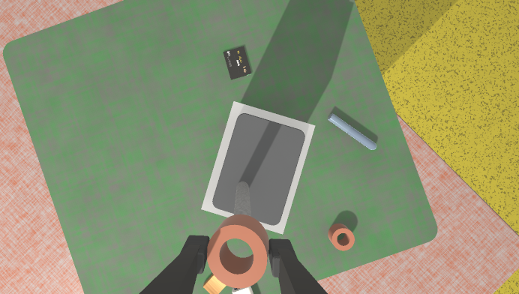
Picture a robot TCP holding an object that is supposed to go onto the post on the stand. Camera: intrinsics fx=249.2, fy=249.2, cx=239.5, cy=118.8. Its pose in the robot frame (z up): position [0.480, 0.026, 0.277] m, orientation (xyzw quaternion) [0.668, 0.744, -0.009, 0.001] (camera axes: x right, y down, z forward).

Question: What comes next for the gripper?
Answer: Swing the object's rear end 9° right, pivoting on its leading end. Move the object 7.6 mm to the near side. Then slide it straight on.
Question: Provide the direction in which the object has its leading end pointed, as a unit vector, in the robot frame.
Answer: [0.02, 0.16, -0.99]
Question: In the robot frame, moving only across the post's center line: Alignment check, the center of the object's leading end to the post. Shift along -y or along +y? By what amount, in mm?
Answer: -y, 0.6 mm
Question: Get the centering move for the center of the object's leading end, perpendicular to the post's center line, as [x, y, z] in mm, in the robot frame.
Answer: [-7.6, -0.6, 0.0]
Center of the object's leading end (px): (241, 241)
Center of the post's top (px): (242, 221)
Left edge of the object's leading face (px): (215, 239)
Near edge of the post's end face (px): (242, 212)
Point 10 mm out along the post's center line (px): (242, 230)
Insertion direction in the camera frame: [0.01, 0.01, 1.00]
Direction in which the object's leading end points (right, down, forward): [0.18, 0.05, 0.98]
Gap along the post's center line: 3.3 mm
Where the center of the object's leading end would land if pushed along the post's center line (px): (241, 238)
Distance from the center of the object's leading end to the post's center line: 7.6 mm
